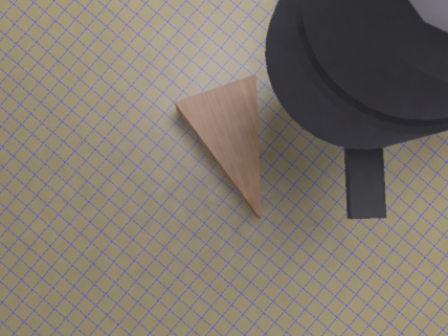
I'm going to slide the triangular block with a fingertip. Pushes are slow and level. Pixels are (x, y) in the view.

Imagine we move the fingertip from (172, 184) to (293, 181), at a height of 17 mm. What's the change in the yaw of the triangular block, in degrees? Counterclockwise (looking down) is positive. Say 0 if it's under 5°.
41
